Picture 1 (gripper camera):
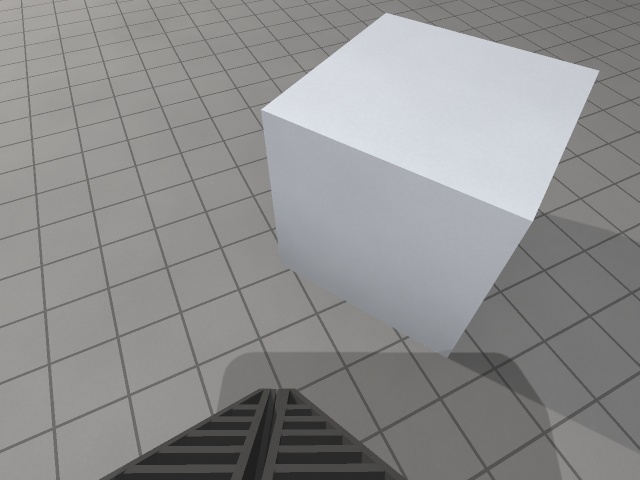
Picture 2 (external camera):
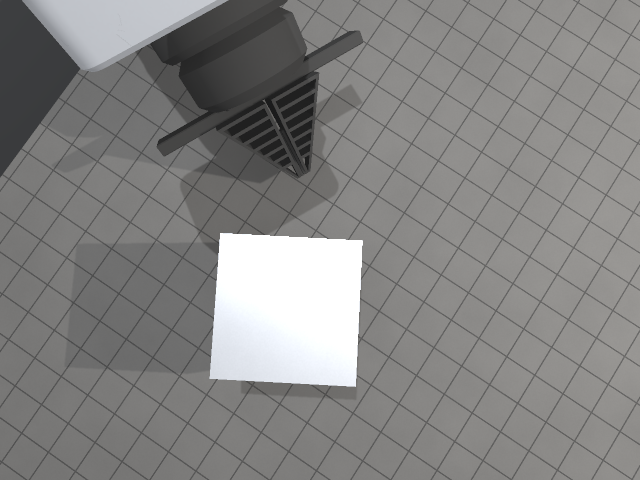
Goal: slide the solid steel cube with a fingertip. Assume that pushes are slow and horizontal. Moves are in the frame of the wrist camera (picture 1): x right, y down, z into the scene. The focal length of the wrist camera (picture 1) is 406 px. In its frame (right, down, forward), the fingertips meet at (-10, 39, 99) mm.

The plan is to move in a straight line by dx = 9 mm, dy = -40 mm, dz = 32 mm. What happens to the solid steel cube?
It slides, and turns clockwise by about 15° (seen from above).
